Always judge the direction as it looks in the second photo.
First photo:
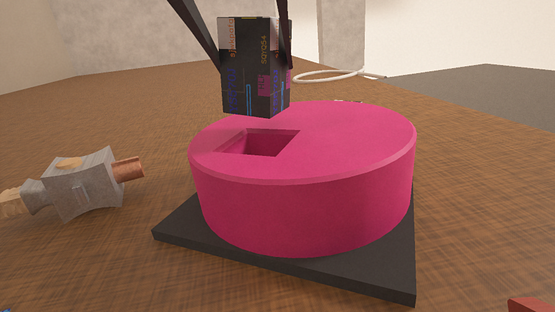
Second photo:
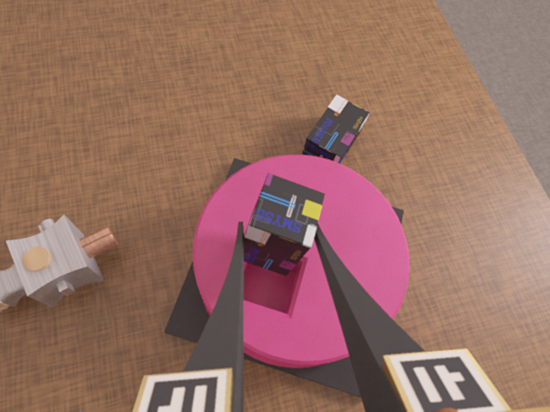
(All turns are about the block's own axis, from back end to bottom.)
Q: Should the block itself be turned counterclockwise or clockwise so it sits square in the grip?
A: Counterclockwise
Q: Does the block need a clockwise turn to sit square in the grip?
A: No
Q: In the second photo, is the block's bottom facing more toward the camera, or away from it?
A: Away
